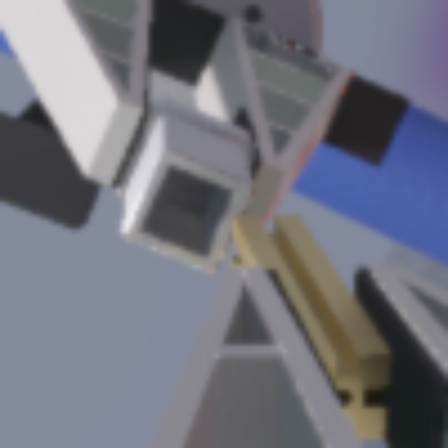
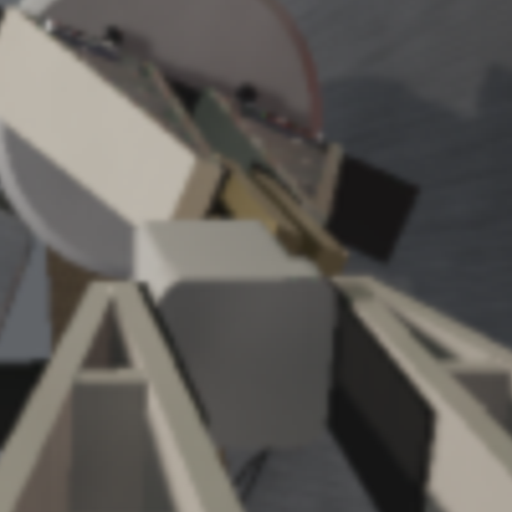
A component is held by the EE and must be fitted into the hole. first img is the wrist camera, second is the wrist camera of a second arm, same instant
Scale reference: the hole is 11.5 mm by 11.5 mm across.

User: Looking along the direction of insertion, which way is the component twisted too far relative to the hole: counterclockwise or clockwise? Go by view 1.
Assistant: counterclockwise
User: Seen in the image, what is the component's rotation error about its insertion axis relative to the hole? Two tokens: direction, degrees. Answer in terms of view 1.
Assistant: anticlockwise 23
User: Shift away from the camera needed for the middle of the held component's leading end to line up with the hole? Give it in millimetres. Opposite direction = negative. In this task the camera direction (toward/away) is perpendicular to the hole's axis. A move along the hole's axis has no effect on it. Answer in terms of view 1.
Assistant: -7
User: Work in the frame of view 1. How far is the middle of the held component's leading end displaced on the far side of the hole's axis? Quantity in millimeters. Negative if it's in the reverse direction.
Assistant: 7
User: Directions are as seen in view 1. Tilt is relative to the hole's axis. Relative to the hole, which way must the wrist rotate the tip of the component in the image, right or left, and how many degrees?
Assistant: Right, 5 degrees
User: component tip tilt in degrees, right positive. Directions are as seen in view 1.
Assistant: -5
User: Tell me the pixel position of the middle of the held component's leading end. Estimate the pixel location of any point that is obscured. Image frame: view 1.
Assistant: (264, 246)
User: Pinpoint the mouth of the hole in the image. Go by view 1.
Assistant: (188, 212)
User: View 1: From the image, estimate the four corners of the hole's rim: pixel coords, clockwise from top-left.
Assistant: (168, 163), (239, 193), (207, 259), (138, 230)
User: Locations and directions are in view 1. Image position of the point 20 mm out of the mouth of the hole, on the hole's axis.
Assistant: (192, 258)
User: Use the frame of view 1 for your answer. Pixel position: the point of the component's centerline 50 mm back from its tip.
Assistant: (331, 374)
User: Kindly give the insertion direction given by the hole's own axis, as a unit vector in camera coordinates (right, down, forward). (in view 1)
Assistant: [0.19, -0.34, 0.92]
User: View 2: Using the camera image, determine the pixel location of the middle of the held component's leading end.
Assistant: (296, 278)
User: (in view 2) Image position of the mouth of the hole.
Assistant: (198, 282)
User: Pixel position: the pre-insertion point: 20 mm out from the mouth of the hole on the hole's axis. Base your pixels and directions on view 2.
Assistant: (172, 236)
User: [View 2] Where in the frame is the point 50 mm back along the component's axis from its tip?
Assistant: (235, 202)
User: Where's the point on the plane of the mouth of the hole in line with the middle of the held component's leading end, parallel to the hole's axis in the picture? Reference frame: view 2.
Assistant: (299, 281)
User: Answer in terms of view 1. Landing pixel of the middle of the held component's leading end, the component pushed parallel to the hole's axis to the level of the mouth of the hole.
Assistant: (263, 243)
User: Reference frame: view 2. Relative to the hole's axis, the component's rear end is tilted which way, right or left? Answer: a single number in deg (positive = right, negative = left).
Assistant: 3
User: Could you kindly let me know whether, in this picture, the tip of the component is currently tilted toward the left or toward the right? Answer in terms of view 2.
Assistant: The tip is tilted toward the left.
